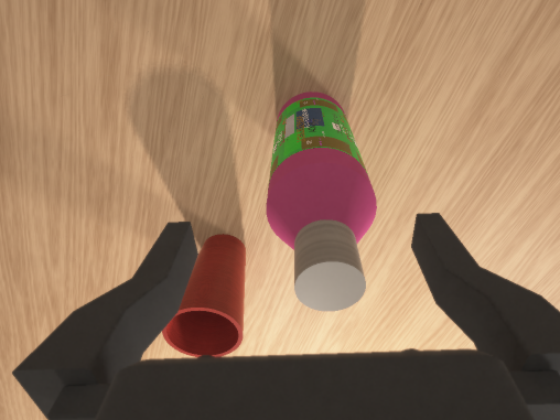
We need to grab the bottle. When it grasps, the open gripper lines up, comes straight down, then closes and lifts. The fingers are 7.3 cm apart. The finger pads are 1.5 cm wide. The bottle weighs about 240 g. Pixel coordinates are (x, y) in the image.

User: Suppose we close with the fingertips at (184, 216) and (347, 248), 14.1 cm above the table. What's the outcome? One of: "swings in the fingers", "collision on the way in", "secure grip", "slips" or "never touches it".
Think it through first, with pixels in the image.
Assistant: Way in: a finger hits the bottle at (355, 303).
Answer: collision on the way in
